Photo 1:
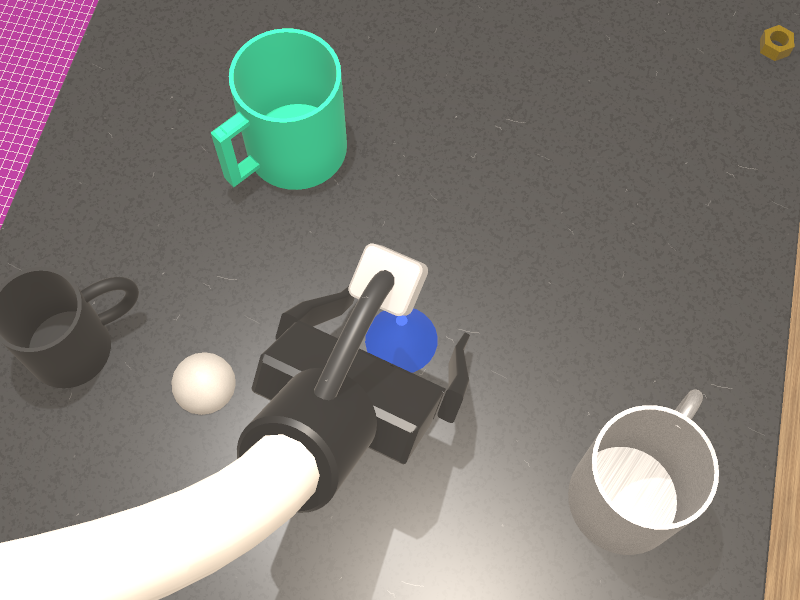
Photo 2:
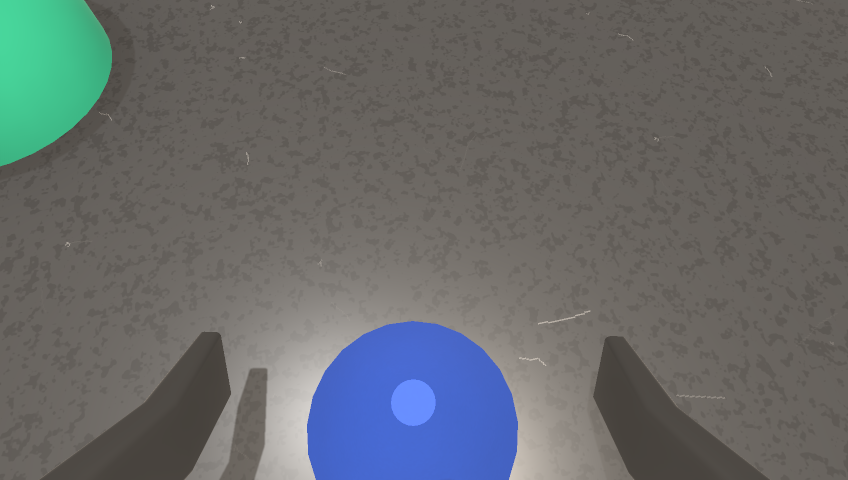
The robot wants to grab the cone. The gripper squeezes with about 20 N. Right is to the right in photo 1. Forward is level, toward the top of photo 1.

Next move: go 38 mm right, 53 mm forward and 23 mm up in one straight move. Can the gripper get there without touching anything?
Yes.
